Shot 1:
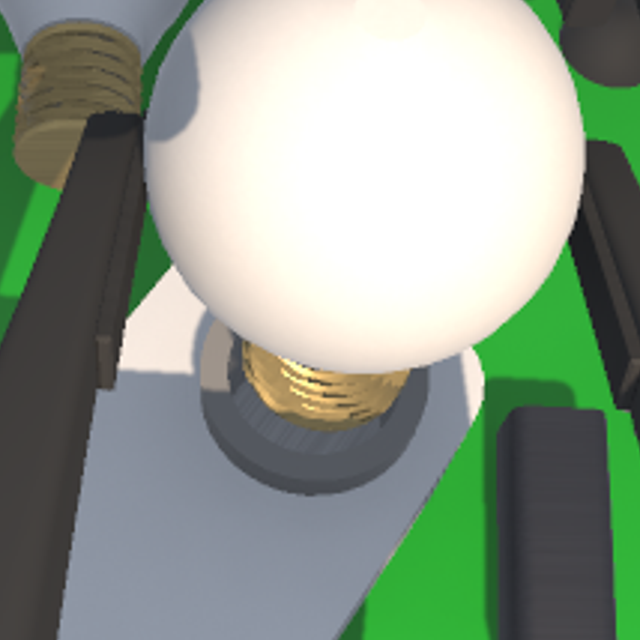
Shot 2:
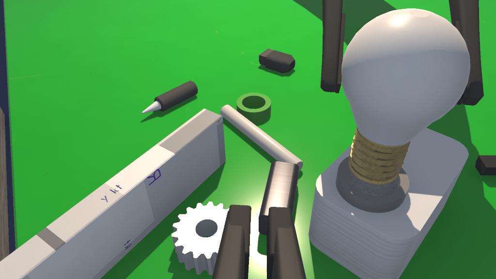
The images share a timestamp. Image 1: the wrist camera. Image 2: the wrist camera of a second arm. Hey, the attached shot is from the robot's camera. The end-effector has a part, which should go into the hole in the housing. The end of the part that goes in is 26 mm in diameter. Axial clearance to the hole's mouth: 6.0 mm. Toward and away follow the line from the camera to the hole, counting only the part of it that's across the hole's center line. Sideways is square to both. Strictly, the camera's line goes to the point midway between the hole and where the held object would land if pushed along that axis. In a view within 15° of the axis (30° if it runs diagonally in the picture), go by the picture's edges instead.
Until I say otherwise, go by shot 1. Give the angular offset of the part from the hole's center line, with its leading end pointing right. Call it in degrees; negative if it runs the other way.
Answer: 0.9
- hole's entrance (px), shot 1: (315, 371)
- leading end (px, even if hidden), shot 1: (326, 357)
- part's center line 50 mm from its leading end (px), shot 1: (358, 182)
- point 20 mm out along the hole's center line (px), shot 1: (327, 316)
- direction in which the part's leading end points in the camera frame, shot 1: [-0.11, 0.58, 0.81]
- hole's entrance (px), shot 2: (372, 176)
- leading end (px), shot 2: (372, 167)
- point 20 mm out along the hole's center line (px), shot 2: (380, 147)
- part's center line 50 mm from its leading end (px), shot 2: (397, 83)
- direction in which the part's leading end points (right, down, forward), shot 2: [0.00, 0.77, 0.64]
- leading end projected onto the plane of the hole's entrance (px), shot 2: (370, 175)
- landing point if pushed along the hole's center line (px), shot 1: (322, 372)
